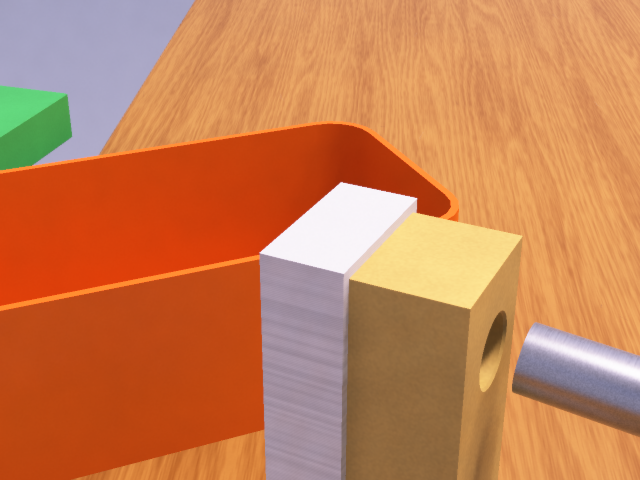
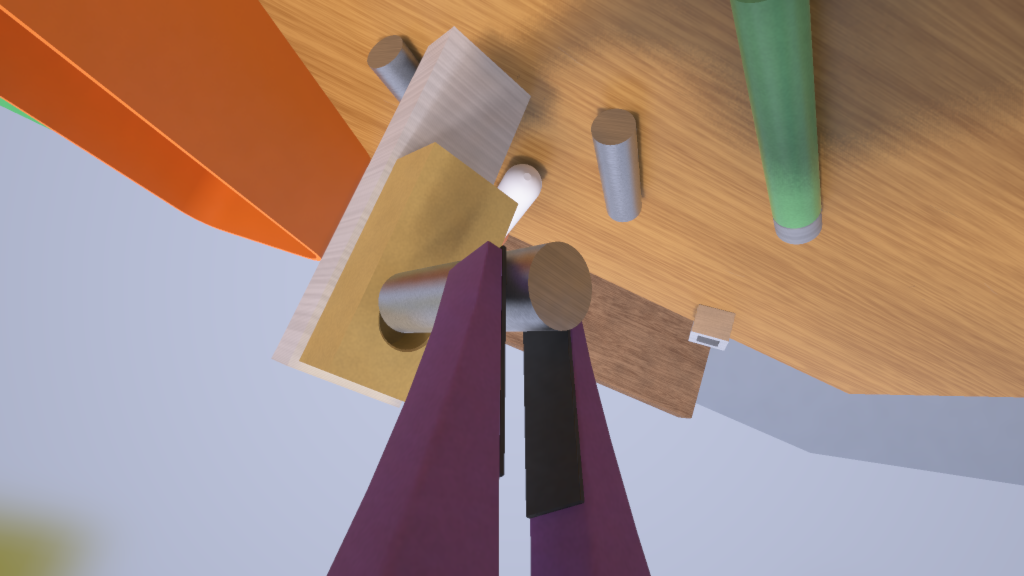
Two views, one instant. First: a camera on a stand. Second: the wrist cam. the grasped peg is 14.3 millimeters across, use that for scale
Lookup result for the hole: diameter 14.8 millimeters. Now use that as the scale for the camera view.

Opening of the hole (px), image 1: (493,351)
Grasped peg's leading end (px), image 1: (524,357)
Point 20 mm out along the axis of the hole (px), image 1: (598,378)
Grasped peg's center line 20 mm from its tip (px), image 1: (628,392)
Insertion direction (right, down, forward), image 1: [-0.90, -0.21, 0.39]
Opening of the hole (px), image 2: (408,319)
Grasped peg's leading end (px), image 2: (406,302)
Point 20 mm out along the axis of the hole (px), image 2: (450,324)
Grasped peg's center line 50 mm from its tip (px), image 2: (556,286)
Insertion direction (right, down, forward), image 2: [-0.60, 0.00, 0.80]
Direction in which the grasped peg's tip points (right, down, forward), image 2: [-0.64, 0.07, 0.77]
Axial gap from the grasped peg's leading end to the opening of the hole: 5.0 mm
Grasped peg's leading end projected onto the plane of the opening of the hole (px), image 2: (397,301)
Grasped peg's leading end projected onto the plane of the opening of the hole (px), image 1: (500,350)
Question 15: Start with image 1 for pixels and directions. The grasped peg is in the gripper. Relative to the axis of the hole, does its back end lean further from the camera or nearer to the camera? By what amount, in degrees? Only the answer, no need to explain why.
Further, 2 deg
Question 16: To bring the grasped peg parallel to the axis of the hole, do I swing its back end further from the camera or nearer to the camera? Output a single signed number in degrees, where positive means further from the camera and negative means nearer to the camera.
-2
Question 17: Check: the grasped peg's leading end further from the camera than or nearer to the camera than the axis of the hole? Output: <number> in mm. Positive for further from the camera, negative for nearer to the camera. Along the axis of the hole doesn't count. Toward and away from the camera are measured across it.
5.3
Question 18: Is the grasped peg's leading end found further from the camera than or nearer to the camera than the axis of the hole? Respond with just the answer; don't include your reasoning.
Further
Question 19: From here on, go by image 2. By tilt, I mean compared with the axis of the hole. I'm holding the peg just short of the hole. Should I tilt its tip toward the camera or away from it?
Away from the camera.
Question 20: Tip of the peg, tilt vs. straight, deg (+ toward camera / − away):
2°
